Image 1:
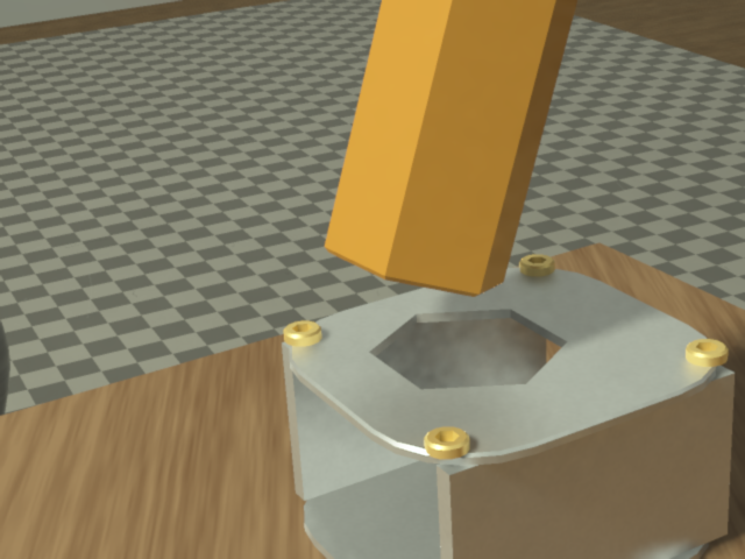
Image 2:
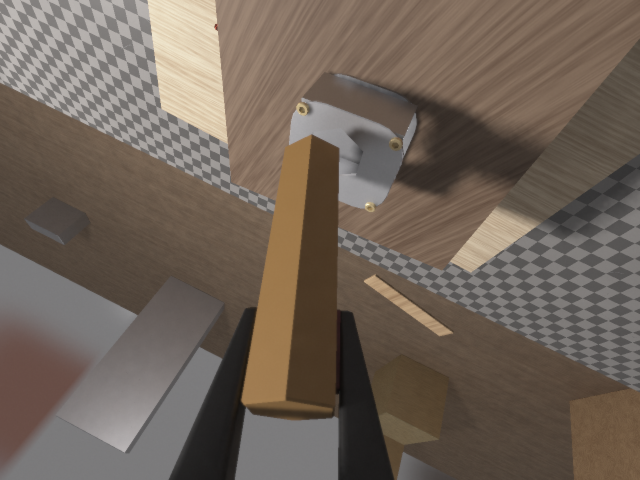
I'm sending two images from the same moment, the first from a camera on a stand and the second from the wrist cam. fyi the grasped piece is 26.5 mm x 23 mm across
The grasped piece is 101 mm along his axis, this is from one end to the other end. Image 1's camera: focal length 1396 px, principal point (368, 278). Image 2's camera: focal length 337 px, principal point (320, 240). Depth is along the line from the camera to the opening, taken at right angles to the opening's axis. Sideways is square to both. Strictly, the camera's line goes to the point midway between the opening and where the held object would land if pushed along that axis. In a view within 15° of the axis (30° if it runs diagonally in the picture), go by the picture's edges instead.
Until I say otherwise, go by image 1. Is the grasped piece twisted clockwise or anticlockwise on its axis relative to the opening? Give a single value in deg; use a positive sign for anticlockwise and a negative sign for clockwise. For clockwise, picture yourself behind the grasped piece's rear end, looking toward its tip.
9
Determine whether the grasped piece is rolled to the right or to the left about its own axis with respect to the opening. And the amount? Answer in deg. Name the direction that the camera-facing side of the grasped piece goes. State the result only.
9° right
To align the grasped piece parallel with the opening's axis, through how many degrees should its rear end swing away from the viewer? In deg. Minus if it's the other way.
-11
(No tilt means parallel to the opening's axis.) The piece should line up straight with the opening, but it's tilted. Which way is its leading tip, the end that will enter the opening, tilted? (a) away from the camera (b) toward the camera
b
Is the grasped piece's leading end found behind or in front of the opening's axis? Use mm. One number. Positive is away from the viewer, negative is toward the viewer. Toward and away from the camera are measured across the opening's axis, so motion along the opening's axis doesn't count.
-0.4
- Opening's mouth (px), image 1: (468, 346)
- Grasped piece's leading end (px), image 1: (414, 269)
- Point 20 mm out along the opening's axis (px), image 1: (463, 217)
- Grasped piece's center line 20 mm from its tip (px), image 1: (448, 130)
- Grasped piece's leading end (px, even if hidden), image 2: (312, 159)
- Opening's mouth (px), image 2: (334, 154)
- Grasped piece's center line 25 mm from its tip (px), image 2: (309, 200)
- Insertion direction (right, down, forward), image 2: [0.38, -0.71, 0.59]
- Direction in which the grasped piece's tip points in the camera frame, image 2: [0.05, -0.79, 0.61]
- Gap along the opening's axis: 12.6 mm
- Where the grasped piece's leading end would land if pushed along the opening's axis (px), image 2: (323, 143)
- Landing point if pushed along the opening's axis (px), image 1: (418, 350)
